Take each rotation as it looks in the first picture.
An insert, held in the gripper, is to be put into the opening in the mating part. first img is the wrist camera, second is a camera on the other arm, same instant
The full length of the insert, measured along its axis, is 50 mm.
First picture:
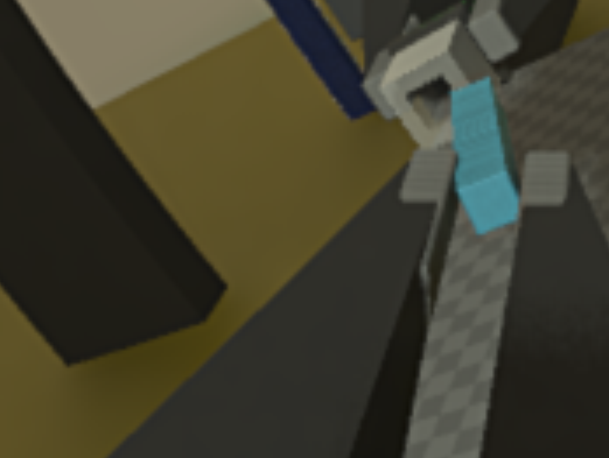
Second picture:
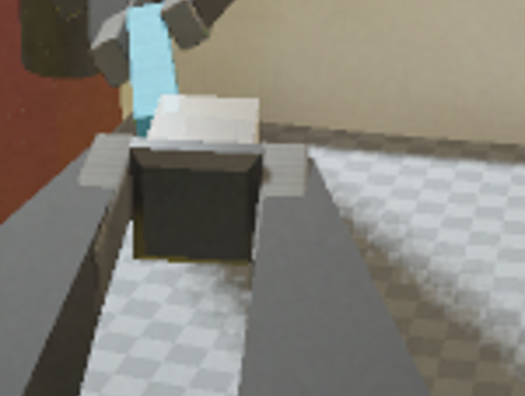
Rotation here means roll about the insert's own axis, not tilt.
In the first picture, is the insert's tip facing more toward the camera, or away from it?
away
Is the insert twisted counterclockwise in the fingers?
yes
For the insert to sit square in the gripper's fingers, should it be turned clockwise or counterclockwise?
clockwise
